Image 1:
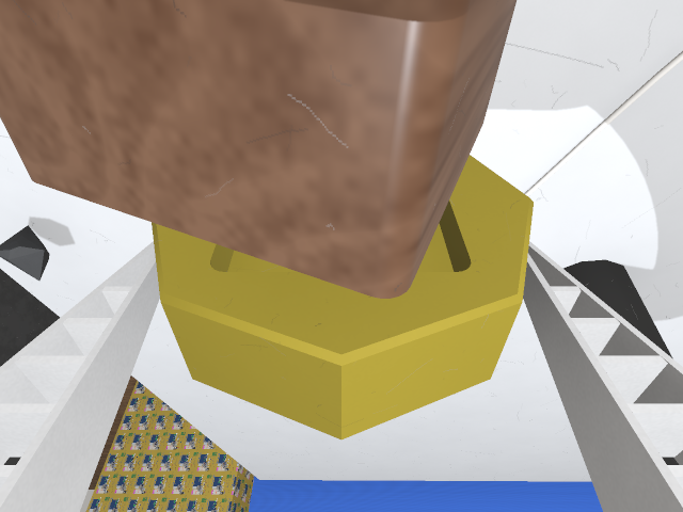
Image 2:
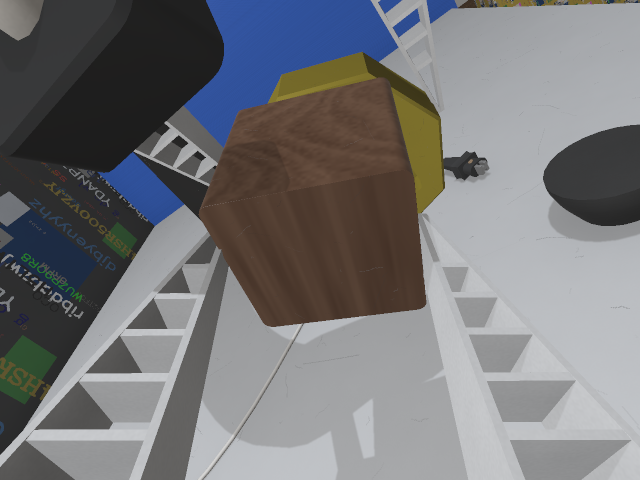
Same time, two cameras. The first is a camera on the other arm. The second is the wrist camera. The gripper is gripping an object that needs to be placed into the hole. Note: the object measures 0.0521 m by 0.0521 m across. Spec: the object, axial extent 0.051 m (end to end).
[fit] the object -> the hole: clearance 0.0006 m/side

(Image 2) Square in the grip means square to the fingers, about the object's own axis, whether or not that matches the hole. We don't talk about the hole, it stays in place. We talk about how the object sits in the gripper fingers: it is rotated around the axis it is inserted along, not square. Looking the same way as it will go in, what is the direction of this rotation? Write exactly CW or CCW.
CCW
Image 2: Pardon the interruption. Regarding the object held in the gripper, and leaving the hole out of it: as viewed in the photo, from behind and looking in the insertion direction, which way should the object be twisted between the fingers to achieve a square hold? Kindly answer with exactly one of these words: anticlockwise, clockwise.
clockwise
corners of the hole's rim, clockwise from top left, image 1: (250, 149), (431, 149), (475, 271), (206, 271)
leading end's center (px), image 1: (292, 142)
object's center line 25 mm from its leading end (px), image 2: (325, 203)
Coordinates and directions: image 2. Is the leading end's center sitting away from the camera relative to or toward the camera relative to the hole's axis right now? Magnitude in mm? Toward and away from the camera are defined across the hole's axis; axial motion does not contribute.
25.9 mm toward
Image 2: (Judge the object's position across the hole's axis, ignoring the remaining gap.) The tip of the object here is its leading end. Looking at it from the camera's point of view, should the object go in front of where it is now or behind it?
behind
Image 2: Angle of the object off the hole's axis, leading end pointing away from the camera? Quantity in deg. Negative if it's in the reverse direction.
-1
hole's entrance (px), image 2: (346, 178)
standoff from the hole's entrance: 27.0 mm
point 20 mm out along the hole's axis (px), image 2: (348, 204)
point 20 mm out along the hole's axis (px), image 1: (340, 119)
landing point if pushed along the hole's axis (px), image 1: (302, 269)
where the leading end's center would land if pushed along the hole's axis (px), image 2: (325, 127)
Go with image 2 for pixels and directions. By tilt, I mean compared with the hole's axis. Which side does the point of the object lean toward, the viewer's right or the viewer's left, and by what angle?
The viewer's right, 2°
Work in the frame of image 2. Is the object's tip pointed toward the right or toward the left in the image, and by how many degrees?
Toward the right, 2°
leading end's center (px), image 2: (326, 161)
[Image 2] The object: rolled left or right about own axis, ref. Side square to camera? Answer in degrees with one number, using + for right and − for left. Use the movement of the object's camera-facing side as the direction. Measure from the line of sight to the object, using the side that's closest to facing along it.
-14
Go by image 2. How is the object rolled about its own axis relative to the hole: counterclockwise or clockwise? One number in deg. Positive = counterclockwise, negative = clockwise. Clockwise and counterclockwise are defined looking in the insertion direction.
-24
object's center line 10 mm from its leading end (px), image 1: (290, 76)
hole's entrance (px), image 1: (340, 198)
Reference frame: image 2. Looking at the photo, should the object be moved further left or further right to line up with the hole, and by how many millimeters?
Further right, 7.5 mm
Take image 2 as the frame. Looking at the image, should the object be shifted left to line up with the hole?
No
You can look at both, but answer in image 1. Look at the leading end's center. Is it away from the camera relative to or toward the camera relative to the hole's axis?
toward
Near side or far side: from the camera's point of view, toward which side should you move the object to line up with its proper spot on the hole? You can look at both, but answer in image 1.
Far side
